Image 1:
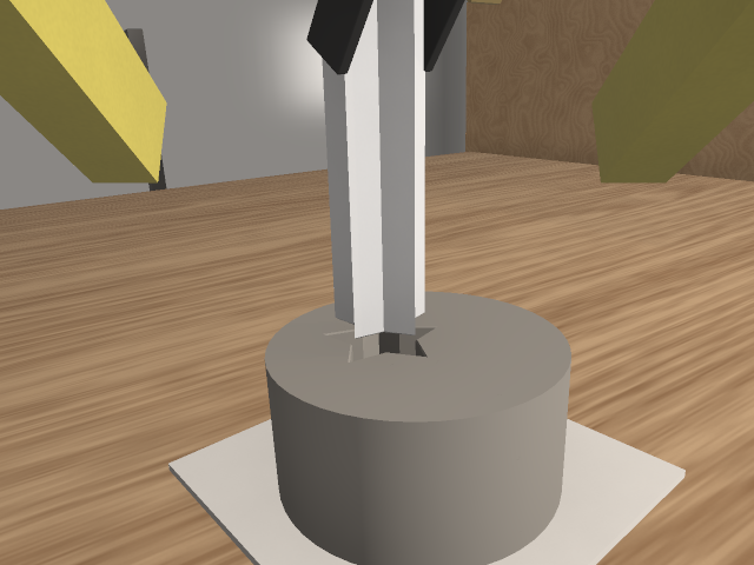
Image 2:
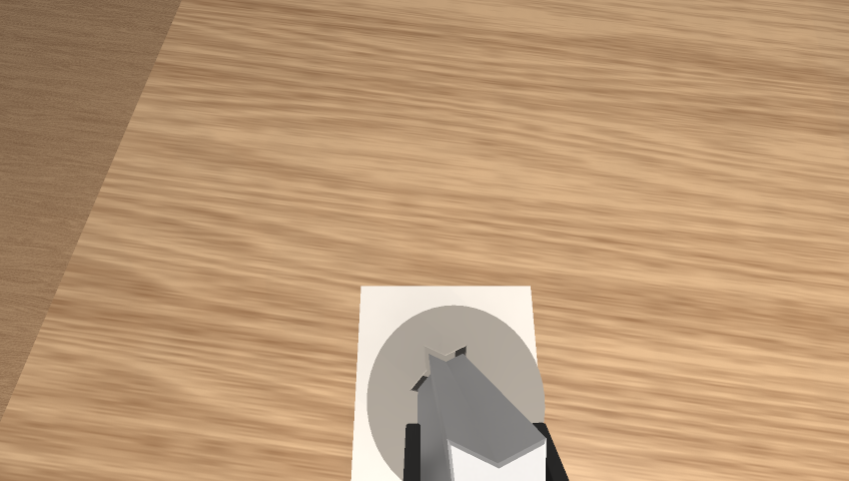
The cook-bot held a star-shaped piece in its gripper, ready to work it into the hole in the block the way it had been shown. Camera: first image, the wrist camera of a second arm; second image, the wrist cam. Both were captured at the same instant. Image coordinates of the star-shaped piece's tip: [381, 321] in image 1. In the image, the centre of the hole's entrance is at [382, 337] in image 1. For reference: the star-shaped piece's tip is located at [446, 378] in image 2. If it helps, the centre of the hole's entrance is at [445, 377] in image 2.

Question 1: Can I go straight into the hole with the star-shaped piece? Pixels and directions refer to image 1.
Yes. It's lined up and straight, so guide it straight in.
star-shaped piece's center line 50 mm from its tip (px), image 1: [378, 192]
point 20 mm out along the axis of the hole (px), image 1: [381, 289]
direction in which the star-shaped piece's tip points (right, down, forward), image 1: [0.02, 0.94, 0.33]
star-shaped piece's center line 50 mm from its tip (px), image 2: [455, 404]
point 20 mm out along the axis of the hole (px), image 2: [448, 384]
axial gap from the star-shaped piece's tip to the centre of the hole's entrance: 7 mm
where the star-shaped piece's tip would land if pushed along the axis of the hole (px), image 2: [445, 376]
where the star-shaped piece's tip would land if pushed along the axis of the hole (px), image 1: [382, 337]
